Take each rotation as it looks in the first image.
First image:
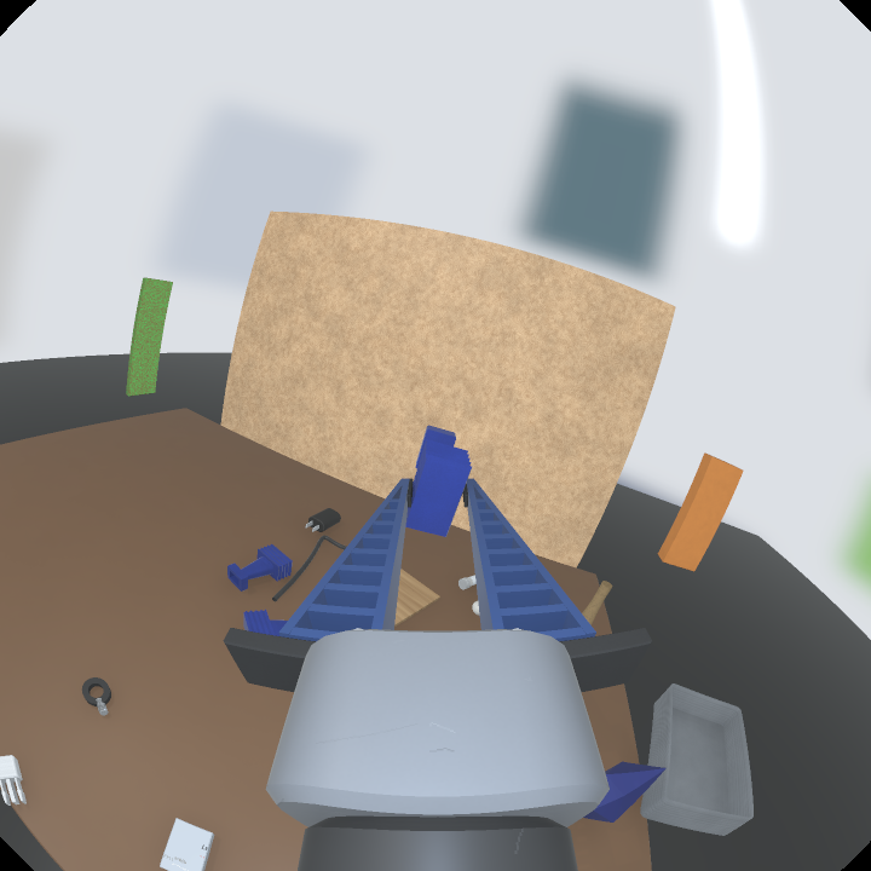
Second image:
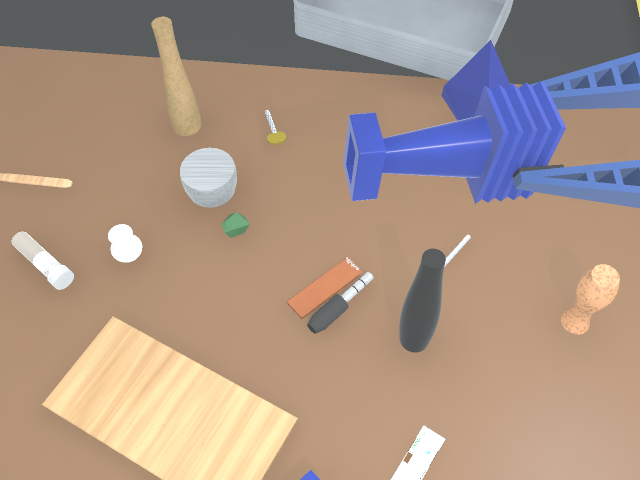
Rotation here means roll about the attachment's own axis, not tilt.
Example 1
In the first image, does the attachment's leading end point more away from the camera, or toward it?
away
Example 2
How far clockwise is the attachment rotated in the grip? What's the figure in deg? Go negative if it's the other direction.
17
